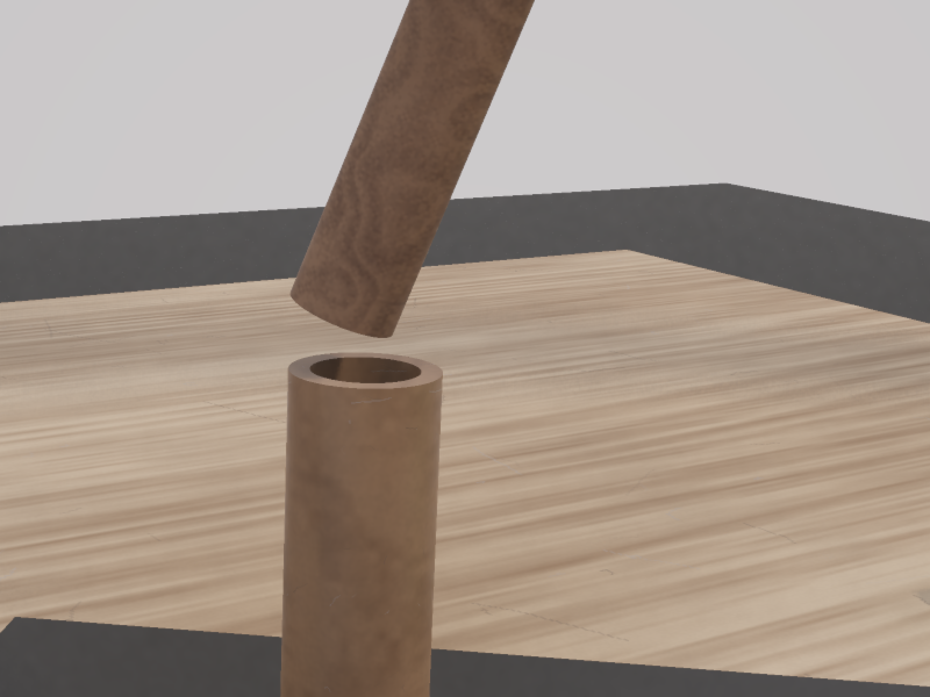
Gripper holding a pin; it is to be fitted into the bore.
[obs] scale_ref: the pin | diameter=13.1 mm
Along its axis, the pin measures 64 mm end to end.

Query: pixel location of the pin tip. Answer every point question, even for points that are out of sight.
(341, 313)

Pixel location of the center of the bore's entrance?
(365, 369)

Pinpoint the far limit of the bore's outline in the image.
(365, 357)

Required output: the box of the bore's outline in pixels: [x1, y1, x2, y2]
[309, 357, 421, 383]

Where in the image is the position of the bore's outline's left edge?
(309, 368)

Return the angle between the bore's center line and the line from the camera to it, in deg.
76

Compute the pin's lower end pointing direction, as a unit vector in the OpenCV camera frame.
[-0.39, 0.89, 0.23]

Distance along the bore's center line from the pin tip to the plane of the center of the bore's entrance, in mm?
7.0 mm

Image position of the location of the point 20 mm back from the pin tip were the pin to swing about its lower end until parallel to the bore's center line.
(346, 143)

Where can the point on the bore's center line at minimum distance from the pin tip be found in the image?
(367, 312)

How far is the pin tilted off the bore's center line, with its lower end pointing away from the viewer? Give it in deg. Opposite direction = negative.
3

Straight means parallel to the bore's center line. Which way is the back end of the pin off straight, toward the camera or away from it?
Toward the camera, by 3°.

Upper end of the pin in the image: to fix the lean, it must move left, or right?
left

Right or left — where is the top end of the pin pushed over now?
It is pushed over to the right.

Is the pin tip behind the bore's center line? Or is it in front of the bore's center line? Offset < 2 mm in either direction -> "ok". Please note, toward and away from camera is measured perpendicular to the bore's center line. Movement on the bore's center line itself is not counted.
ok
